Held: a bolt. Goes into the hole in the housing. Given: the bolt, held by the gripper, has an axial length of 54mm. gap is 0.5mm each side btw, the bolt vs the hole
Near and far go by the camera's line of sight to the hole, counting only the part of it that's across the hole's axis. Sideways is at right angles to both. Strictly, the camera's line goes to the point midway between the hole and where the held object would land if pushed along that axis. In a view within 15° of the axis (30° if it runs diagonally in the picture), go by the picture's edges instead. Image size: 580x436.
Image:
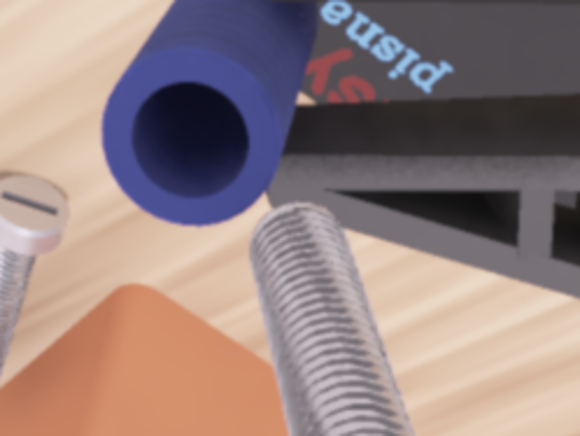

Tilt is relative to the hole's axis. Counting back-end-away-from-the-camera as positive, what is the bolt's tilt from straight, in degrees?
2 degrees
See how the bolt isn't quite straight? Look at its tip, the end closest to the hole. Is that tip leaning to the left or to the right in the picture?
Left
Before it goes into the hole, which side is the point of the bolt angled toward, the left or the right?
It's angled toward the left.
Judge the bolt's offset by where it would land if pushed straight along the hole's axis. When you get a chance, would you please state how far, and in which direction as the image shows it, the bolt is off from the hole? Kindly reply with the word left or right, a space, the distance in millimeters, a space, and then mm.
right 10 mm
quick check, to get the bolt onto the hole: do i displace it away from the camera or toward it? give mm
toward the camera, 5 mm
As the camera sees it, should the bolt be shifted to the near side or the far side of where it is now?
the near side
